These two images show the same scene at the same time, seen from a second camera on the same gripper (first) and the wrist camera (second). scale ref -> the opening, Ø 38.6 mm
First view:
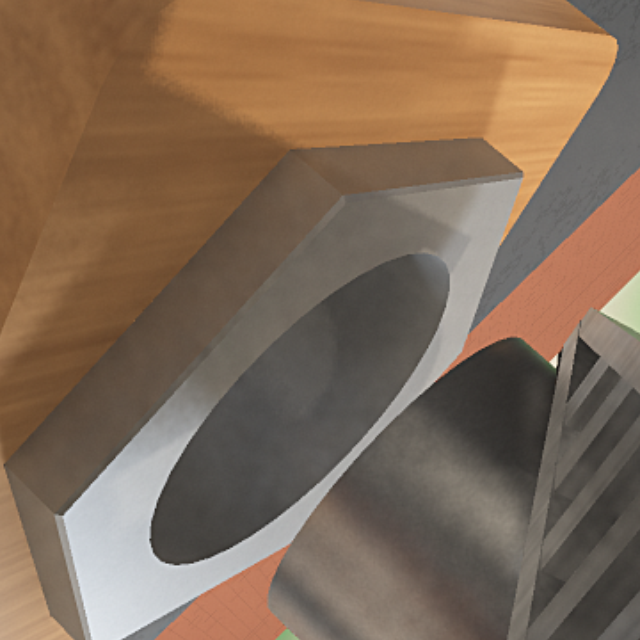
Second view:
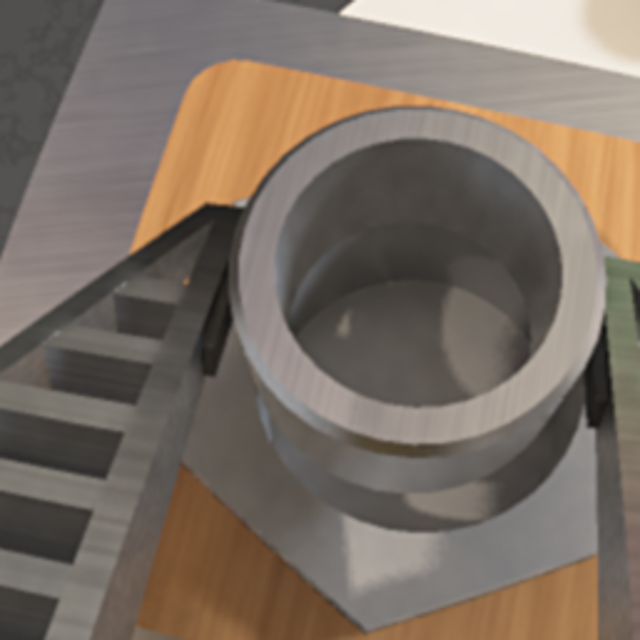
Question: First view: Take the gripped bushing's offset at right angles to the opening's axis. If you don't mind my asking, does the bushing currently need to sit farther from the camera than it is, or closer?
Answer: farther
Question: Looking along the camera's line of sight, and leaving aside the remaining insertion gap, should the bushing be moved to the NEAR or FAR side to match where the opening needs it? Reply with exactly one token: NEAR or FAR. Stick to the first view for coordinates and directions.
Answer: FAR
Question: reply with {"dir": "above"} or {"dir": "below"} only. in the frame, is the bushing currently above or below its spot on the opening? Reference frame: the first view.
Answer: {"dir": "above"}
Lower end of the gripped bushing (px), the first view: (404, 477)
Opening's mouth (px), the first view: (311, 413)
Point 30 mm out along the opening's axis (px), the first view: (544, 627)
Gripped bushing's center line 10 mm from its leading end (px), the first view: (482, 550)
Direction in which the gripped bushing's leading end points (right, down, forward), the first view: [-0.74, -0.65, 0.18]
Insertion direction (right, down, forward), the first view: [-0.74, -0.65, 0.18]
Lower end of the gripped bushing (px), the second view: (410, 334)
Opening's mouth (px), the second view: (421, 366)
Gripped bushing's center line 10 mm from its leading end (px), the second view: (414, 302)
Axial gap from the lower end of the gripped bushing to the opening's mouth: 11.2 mm
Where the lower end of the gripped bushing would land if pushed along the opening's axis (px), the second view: (405, 364)
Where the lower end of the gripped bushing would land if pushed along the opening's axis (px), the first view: (318, 400)
